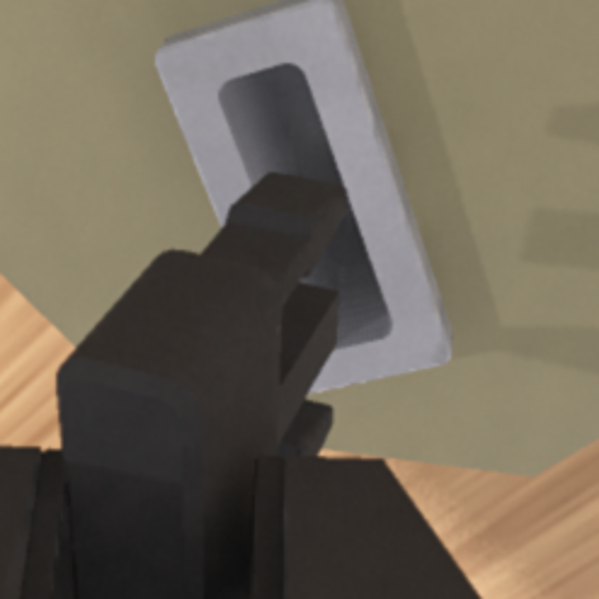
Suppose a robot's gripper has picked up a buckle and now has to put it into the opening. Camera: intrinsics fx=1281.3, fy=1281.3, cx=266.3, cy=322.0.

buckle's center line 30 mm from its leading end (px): (167, 509)
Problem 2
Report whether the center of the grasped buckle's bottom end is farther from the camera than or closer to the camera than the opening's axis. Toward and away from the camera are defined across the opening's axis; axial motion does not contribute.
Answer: farther
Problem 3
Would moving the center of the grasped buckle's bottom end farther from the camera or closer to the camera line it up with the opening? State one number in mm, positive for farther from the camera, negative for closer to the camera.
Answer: -2.8
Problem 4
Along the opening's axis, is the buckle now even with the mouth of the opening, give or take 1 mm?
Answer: no
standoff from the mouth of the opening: 13.4 mm
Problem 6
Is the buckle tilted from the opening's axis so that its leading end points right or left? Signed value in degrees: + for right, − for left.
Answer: 10
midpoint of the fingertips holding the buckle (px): (165, 512)
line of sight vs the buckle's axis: 37°
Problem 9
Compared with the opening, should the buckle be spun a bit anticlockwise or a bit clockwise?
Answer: anticlockwise
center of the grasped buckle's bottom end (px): (300, 307)
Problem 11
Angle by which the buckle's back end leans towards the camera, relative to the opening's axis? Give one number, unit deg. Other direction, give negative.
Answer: -6
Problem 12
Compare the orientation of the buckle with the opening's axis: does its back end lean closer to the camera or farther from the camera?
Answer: farther
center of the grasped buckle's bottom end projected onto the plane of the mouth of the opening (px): (319, 244)
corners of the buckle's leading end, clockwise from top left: (265, 170), (348, 186), (332, 429), (260, 411)
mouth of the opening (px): (308, 215)
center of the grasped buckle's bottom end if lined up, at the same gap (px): (289, 275)
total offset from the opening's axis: 3.4 mm
